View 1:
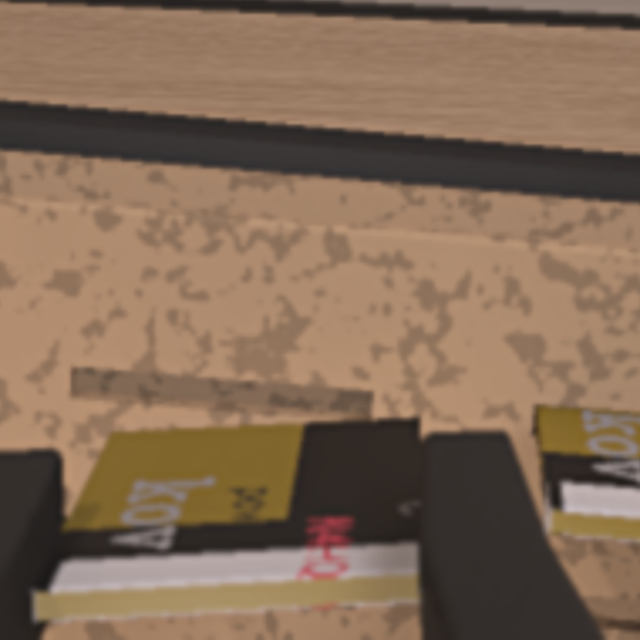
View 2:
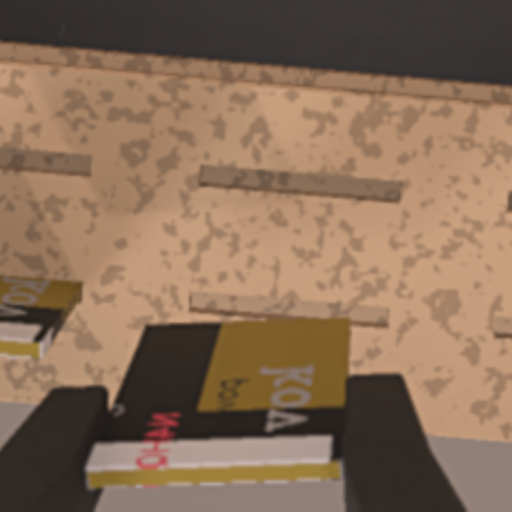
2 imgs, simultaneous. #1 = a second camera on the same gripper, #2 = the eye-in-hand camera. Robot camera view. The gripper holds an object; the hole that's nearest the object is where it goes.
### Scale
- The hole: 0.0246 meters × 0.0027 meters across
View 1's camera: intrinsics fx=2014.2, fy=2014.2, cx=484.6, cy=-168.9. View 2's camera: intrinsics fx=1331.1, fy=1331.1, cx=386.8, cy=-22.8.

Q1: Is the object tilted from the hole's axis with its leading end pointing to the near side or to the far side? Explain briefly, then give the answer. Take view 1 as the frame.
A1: If it were straight, the object would be seen about 22° from end-on
It's seen about 18° from end-on
Its tail end leans 22 - 18 = 4° to the near side, so its leading end points to the far side
Answer: far side
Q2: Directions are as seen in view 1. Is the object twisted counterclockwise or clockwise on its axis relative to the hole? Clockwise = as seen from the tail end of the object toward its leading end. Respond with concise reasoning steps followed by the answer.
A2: Across its leading end, its midline runs from x=111, y=444 to x=420, y=429
Matched to the hole, that would run from x=112, y=424 to x=420, y=448
So it's rolled about 7° counterclockwise
Answer: counterclockwise
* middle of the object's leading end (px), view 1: x=266, y=436
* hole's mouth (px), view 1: x=221, y=394
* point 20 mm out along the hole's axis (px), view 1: x=190, y=497
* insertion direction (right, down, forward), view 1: [-0.02, -0.09, 1.00]
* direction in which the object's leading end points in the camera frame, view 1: [-0.03, -0.01, 1.00]
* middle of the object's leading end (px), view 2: x=248, y=328
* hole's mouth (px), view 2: x=289, y=309
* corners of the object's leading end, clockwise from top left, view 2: x=146, y=323, x=350, y=316, x=351, y=333, x=147, y=340
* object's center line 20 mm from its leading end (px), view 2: x=229, y=411
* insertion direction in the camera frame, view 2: [-0.02, -0.09, 1.00]
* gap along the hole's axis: 7.7 mm
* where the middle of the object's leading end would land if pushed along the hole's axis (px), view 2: x=254, y=306
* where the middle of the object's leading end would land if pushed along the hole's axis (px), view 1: x=275, y=400
